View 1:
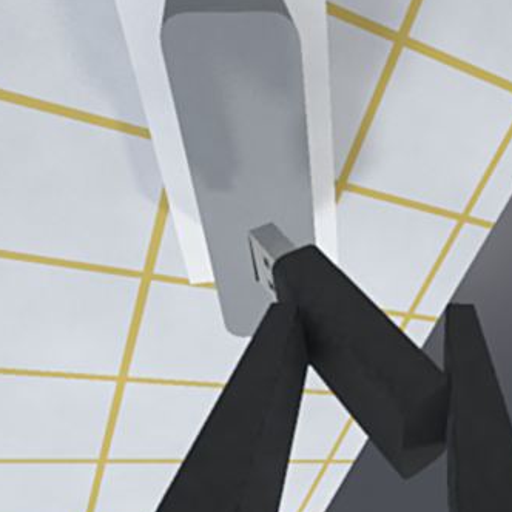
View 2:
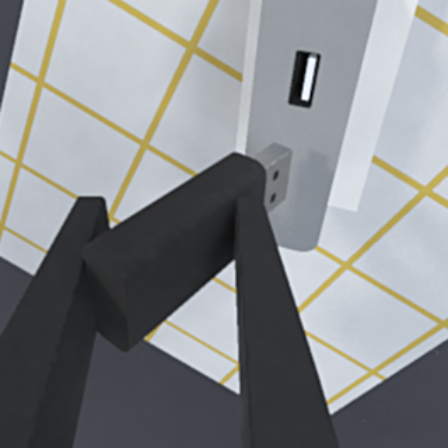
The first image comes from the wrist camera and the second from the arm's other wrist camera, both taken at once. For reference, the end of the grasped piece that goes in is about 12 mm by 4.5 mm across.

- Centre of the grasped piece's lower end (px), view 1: (265, 252)
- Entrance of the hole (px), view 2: (303, 80)
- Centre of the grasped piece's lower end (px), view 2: (280, 170)
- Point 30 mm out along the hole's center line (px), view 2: (274, 152)

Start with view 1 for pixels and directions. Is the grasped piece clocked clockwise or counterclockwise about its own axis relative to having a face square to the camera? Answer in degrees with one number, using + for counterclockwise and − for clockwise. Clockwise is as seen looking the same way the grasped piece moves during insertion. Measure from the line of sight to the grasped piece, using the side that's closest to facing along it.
-23

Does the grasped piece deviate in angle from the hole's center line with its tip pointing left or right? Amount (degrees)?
Left, 21 deg

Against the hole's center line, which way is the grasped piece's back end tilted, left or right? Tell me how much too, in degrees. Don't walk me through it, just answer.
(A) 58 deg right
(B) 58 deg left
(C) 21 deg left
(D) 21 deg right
D
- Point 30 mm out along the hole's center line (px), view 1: (281, 358)
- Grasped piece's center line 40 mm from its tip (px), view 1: (400, 403)
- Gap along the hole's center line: 16.1 mm
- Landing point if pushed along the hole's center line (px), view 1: (257, 204)
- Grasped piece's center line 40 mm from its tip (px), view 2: (137, 277)
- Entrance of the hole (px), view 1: (265, 257)
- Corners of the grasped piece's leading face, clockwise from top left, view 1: (247, 229), (272, 220), (281, 272), (259, 282)
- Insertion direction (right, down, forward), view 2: [0.29, -0.55, 0.78]

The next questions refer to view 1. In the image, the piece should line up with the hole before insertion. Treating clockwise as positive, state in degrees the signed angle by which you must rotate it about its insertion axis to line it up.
+3°

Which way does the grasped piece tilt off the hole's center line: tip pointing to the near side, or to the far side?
Near side

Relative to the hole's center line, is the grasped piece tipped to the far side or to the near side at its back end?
Far side

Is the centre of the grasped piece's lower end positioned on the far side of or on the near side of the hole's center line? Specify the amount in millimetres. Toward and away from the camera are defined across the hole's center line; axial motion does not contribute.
Near side, 13.0 mm

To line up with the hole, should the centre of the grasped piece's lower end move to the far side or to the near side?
Far side
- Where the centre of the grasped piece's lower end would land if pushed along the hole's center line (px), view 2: (294, 132)
